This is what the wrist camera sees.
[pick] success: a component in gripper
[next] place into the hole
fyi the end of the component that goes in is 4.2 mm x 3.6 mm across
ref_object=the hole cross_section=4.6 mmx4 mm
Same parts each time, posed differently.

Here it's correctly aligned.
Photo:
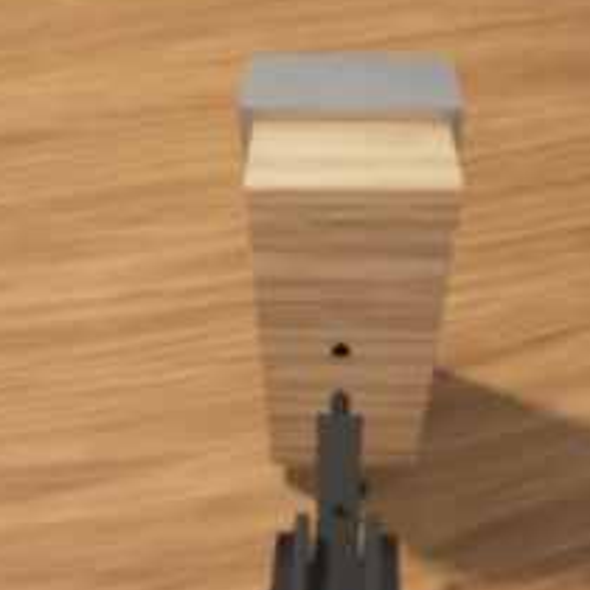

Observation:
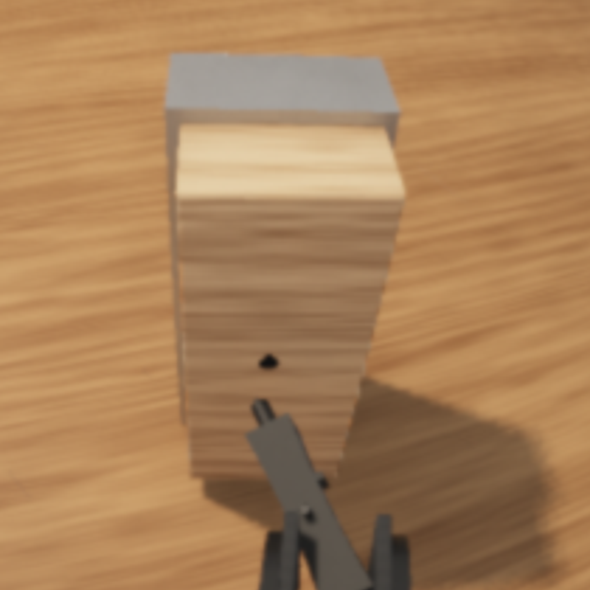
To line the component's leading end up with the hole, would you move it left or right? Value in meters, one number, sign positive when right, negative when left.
0.0022

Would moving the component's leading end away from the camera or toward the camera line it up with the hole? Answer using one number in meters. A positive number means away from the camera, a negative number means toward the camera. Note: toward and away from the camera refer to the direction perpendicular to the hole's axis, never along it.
-0.0021

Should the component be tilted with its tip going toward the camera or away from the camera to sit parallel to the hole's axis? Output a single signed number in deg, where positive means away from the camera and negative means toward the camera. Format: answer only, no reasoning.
1

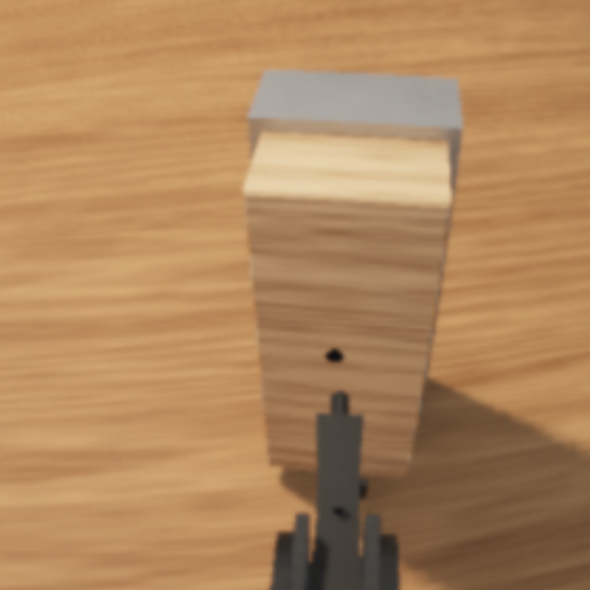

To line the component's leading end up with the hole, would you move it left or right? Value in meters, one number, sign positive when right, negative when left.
-0.0021

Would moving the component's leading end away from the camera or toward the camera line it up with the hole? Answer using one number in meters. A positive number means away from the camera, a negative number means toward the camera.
0.0048

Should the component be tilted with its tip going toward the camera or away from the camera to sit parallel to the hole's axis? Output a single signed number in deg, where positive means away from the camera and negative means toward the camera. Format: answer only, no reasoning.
1

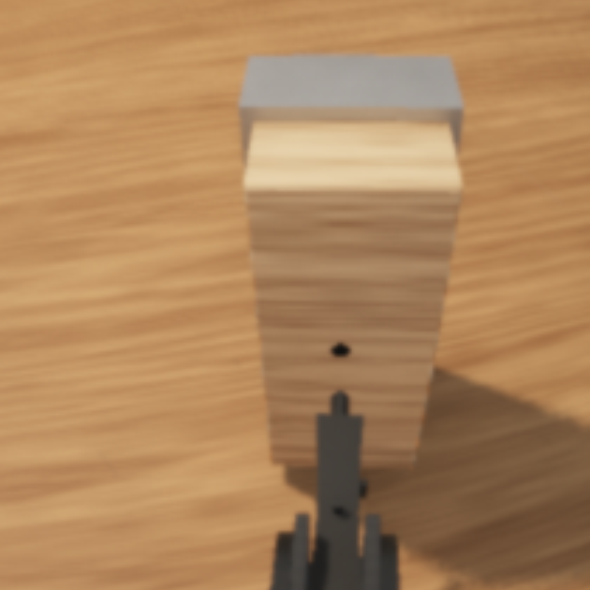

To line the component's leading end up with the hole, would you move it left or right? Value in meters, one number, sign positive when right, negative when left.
0.0000

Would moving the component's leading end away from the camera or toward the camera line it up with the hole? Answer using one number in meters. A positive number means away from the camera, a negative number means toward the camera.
0.0002

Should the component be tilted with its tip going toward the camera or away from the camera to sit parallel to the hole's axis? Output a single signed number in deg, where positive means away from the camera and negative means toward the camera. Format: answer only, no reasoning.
0

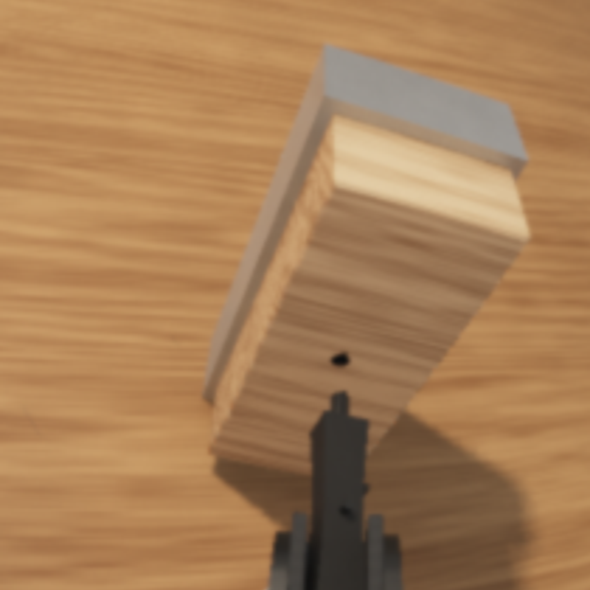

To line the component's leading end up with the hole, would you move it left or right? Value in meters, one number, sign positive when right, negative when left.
0.0000

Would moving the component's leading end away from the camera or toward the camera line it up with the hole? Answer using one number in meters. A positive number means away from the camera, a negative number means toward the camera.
0.0001

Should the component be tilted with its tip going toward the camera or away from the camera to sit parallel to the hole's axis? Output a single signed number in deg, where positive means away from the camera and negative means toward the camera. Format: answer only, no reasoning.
0

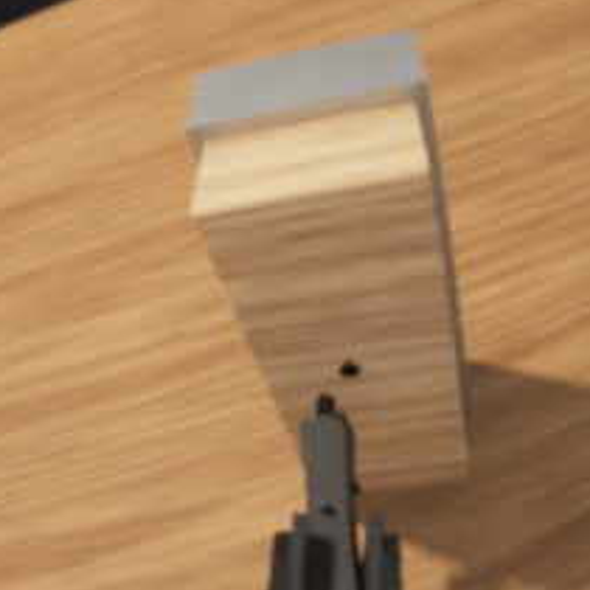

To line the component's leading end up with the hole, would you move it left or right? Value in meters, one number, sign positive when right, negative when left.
0.0045

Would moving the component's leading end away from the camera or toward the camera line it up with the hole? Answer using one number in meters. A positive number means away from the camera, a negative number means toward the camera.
-0.0085

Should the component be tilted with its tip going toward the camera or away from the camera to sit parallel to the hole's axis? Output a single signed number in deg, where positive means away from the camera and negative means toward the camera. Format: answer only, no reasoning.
-1

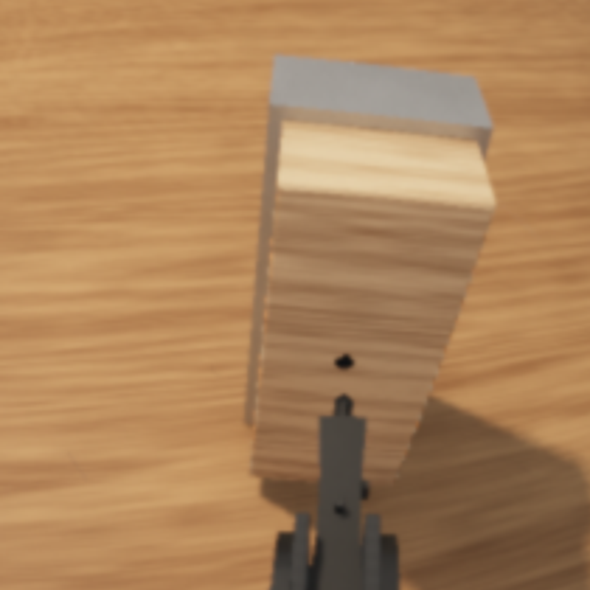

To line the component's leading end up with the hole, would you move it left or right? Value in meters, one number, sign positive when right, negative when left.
0.0002

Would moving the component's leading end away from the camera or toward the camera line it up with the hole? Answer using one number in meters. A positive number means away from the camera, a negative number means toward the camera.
-0.0021

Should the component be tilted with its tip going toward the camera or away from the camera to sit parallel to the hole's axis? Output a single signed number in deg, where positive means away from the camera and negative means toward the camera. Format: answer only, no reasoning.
-1
